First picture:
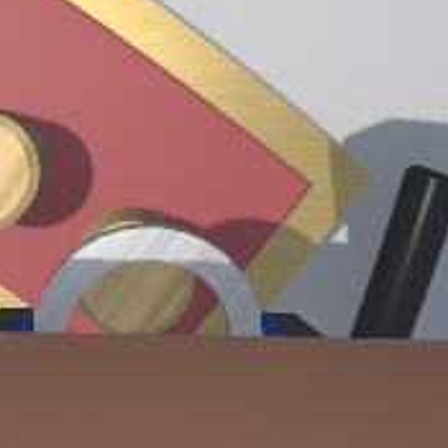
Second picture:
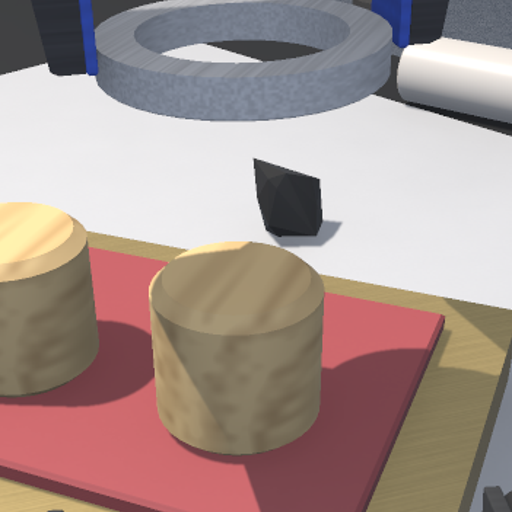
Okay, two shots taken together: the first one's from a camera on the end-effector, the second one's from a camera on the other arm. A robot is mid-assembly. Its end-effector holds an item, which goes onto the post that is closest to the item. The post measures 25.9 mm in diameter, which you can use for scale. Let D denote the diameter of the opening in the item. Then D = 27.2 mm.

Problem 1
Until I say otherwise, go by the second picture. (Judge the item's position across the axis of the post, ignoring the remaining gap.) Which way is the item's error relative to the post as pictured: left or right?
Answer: Right
